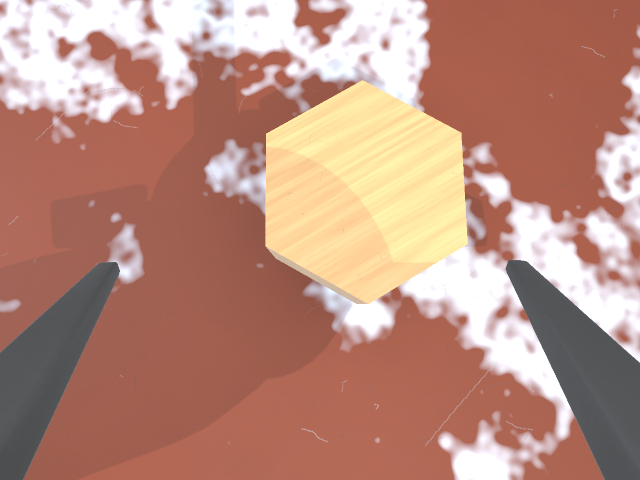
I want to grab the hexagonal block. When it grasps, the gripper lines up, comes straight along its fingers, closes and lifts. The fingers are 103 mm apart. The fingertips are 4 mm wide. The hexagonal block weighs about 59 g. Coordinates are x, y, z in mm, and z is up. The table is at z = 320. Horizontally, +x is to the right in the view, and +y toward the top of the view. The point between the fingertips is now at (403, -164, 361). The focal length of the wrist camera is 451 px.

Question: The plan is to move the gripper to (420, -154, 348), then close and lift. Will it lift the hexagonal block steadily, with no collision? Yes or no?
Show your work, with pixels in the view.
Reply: Open fingertips: (196, 237) and (541, 235)
Their height above the table: 28 mm
Way in: clear.
The fingers overlap it by 12 mm from their tips.
Width at the pads: 56 mm
Once gripped, the pads press on it head-on.
Weight: about 59 g
Center of mass: (359, 201)
The pads can hold that.
Answer: Yes

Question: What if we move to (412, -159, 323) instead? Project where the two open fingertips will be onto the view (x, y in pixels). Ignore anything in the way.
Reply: (190, 260) and (485, 258)

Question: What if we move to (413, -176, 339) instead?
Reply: (180, 310) and (512, 308)

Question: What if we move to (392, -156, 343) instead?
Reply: (110, 245) and (445, 243)
